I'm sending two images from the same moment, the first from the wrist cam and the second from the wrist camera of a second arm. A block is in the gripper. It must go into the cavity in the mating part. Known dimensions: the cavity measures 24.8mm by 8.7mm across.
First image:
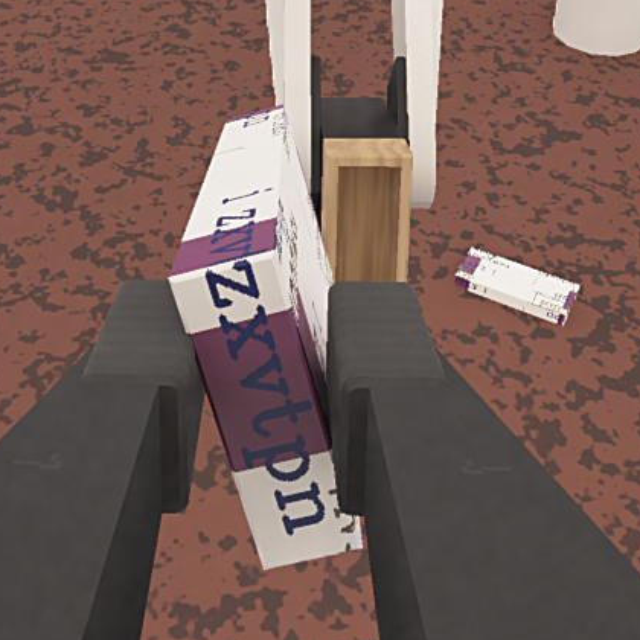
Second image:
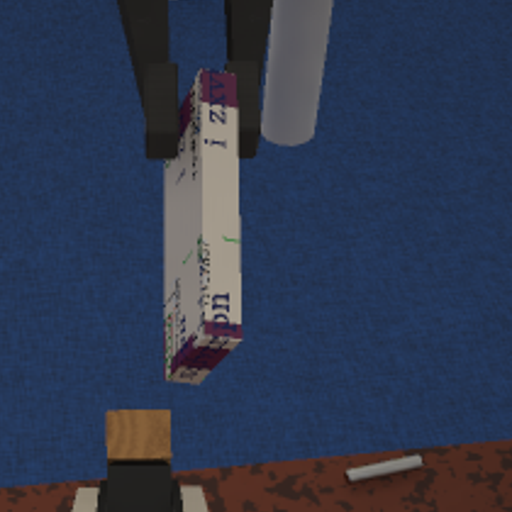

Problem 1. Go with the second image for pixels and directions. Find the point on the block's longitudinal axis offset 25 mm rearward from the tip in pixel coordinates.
(200, 245)
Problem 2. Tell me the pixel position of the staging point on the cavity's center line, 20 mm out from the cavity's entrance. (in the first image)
(382, 307)
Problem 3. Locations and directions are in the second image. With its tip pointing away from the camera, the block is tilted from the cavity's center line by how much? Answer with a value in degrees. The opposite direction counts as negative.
1
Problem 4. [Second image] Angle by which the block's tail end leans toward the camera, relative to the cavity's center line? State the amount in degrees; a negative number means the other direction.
1
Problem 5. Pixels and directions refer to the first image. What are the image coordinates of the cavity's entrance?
(366, 250)
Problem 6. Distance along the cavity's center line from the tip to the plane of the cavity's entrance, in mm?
10.6 mm
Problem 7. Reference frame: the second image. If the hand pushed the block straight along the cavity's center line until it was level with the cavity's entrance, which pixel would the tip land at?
(203, 413)
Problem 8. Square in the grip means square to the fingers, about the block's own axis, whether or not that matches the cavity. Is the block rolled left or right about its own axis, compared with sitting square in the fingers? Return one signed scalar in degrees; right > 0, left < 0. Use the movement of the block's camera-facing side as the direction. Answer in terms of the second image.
16
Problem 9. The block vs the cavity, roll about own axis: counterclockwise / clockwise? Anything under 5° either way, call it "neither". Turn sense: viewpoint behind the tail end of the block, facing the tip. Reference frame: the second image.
counterclockwise
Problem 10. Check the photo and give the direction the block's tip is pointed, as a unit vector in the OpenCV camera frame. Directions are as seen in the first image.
[0.04, -0.26, 0.97]
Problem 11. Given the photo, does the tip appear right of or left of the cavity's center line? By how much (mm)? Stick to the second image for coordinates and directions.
right, 12.8 mm
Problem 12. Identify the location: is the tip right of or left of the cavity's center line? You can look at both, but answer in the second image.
right
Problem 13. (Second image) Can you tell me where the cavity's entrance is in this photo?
(138, 433)
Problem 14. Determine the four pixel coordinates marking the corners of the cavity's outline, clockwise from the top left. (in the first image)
(338, 166), (401, 166), (393, 329), (333, 329)
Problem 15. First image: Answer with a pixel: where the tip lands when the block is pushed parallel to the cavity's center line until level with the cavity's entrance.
(280, 175)
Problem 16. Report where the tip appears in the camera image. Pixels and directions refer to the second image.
(201, 362)
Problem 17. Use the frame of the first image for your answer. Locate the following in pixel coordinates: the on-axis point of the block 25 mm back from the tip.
(277, 264)
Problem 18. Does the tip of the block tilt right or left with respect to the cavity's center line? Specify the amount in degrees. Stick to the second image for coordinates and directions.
left, 1°
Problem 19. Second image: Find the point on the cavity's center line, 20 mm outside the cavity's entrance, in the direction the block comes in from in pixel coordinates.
(137, 342)
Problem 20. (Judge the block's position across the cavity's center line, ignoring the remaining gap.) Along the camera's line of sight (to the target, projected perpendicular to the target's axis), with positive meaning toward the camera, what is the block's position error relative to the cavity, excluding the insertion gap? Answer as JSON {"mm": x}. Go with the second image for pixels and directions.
{"mm": 10.5}
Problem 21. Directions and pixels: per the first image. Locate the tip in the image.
(281, 197)
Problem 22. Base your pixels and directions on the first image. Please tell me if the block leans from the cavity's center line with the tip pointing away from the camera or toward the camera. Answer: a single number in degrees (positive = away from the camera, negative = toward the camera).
1
